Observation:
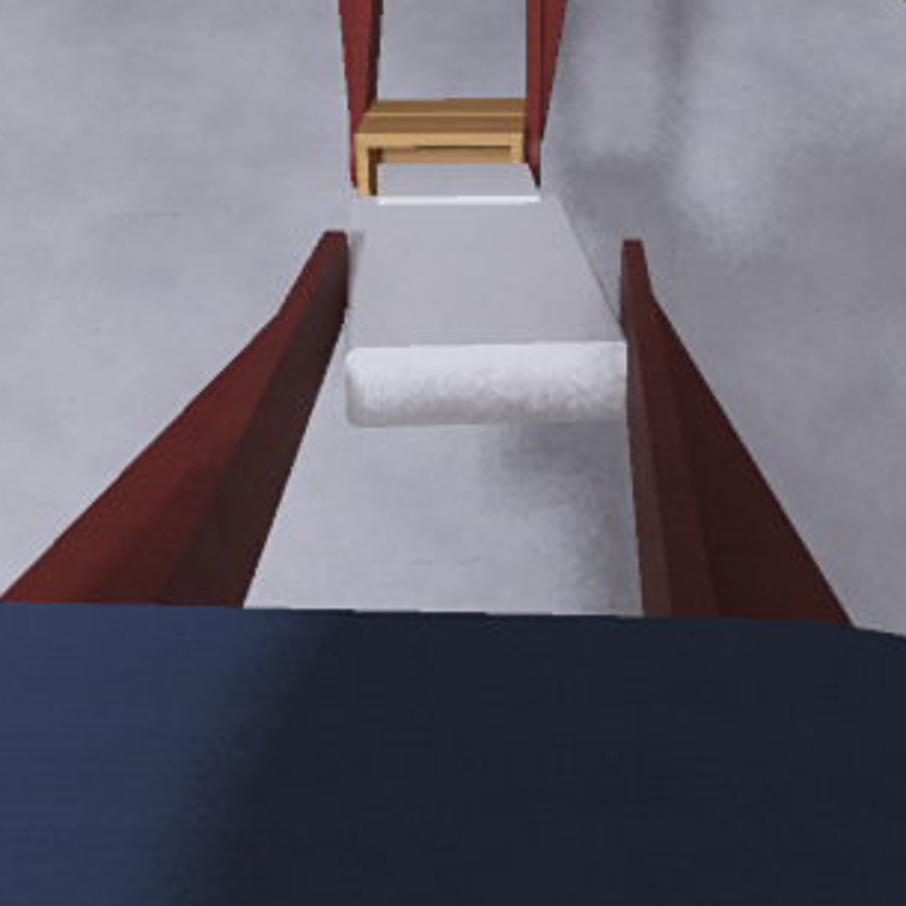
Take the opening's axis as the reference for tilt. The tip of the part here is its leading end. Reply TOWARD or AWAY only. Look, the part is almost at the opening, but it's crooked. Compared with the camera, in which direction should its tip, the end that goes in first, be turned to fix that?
AWAY
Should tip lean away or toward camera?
away
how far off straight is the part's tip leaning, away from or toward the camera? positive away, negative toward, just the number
-2°
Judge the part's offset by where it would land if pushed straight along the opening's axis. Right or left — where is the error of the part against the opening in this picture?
Right
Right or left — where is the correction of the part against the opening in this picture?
Left
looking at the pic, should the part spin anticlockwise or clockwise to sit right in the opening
anticlockwise
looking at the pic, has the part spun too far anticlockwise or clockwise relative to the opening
clockwise
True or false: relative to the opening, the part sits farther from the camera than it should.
False
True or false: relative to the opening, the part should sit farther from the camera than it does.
True
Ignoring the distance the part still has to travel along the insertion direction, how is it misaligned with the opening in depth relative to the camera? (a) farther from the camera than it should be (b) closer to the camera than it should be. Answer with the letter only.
b
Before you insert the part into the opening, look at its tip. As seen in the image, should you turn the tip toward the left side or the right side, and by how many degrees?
The right side, 8 degrees
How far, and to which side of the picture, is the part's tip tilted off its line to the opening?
8° to the left
